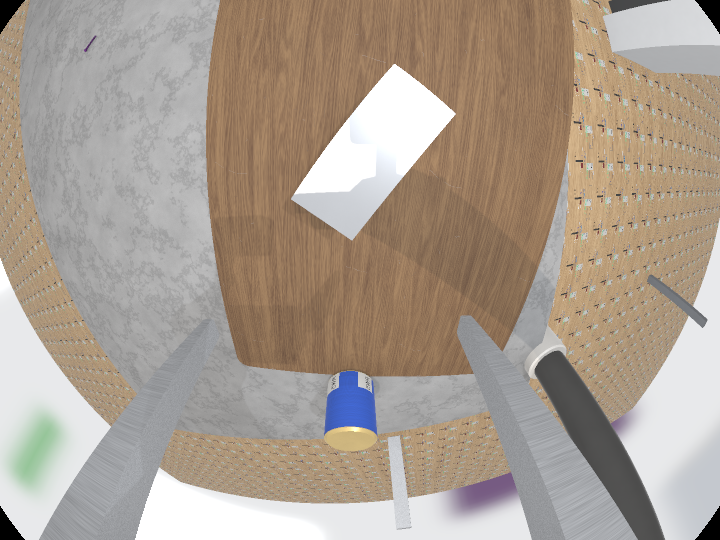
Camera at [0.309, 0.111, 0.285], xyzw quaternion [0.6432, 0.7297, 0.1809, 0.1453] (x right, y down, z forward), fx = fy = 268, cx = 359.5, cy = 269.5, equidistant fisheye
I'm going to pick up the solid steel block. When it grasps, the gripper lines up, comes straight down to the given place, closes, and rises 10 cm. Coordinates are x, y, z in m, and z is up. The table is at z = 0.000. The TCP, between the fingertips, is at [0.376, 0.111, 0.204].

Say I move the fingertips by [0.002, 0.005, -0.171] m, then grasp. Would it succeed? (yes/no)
no

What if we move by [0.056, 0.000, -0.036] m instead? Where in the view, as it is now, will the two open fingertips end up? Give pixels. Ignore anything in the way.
[253, 358] and [411, 358]

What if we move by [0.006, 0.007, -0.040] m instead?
[258, 292] and [442, 287]

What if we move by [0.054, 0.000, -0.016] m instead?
[244, 378] and [417, 379]
